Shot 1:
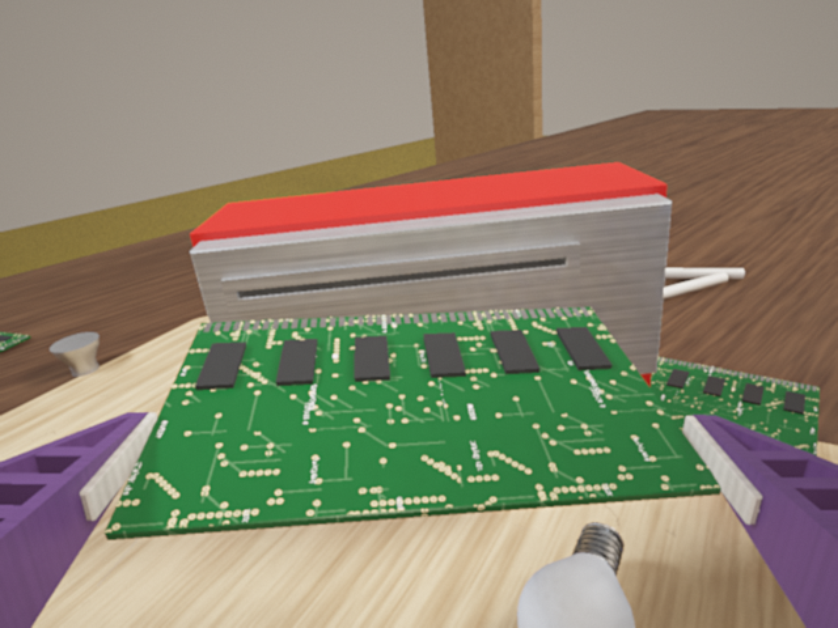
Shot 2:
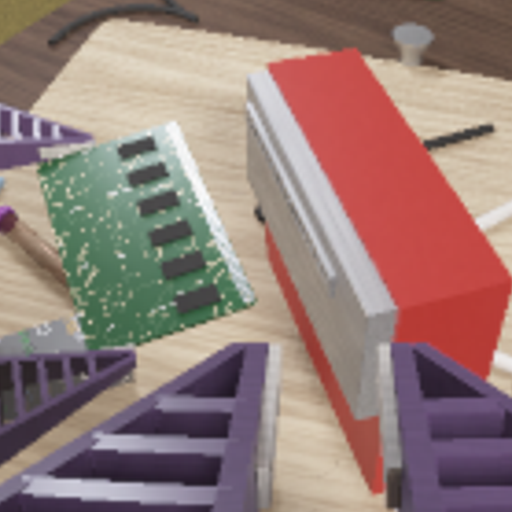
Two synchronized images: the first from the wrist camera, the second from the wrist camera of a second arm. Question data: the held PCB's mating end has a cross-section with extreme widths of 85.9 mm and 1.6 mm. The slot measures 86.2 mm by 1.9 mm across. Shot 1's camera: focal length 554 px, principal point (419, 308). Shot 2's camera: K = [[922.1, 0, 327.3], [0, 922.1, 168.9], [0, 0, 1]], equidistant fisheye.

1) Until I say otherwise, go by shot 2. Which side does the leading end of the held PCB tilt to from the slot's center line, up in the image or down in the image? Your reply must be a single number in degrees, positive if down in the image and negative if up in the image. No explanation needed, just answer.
-7
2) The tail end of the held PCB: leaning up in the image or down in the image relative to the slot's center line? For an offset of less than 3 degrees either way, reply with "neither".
Down
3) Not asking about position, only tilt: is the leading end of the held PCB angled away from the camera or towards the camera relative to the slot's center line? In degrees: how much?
Towards, 2 degrees
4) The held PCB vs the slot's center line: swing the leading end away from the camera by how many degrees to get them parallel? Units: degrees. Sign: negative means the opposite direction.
+2
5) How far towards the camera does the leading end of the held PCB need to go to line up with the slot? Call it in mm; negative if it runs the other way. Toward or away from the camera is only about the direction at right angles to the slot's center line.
0.0
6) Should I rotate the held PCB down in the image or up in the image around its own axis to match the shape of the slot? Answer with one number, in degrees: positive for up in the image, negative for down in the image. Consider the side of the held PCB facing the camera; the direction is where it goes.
+6
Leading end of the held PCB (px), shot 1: (402, 317)
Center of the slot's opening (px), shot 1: (401, 278)
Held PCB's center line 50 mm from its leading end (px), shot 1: (426, 495)
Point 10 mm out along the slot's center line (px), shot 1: (401, 293)
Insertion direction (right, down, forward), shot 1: [-0.03, -0.40, 0.91]
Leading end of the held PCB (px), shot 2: (213, 204)
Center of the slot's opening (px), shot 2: (283, 191)
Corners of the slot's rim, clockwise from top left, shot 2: (249, 118), (324, 273), (323, 278), (249, 122)
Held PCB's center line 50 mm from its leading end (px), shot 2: (69, 251)
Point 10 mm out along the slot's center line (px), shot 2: (254, 196)
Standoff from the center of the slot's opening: 24.2 mm
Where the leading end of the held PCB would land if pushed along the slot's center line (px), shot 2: (283, 190)
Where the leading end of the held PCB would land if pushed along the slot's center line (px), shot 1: (401, 278)
